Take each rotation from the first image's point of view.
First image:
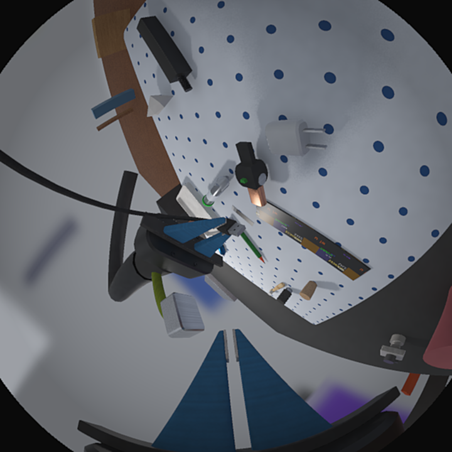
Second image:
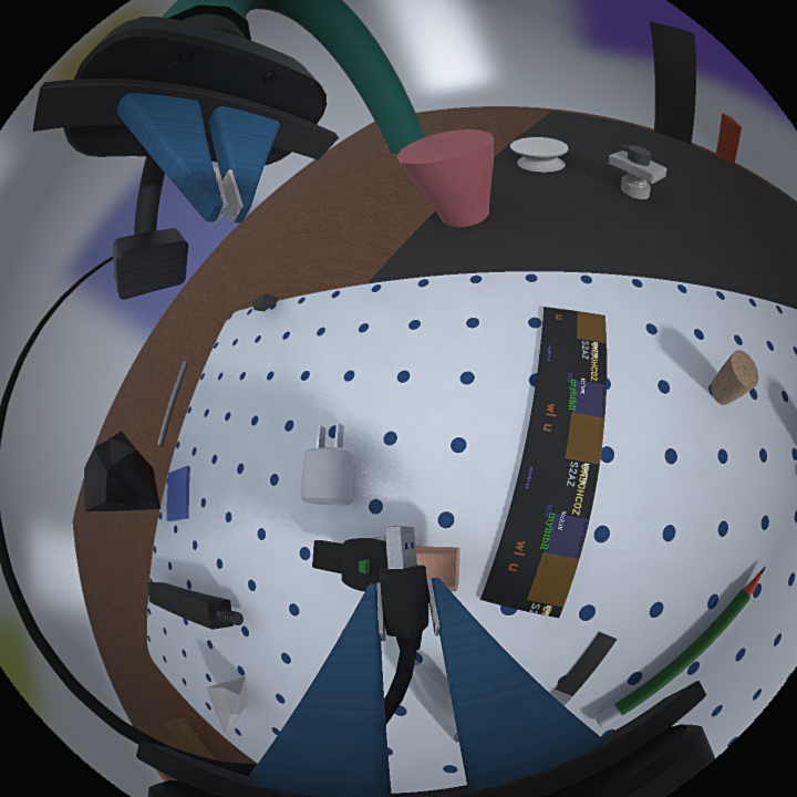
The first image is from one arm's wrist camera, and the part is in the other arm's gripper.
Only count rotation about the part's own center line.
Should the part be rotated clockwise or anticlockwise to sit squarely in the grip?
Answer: Anticlockwise
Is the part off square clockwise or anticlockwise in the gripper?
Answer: Clockwise
